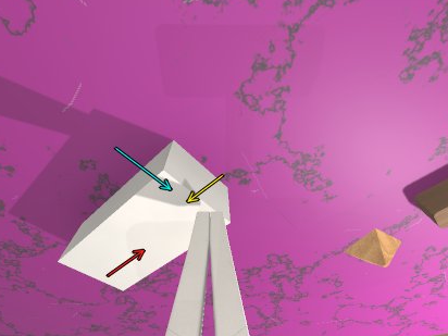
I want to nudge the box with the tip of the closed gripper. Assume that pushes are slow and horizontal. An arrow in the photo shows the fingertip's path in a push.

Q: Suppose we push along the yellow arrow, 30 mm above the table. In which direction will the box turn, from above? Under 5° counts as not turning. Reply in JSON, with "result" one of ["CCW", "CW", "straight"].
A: {"result": "straight"}
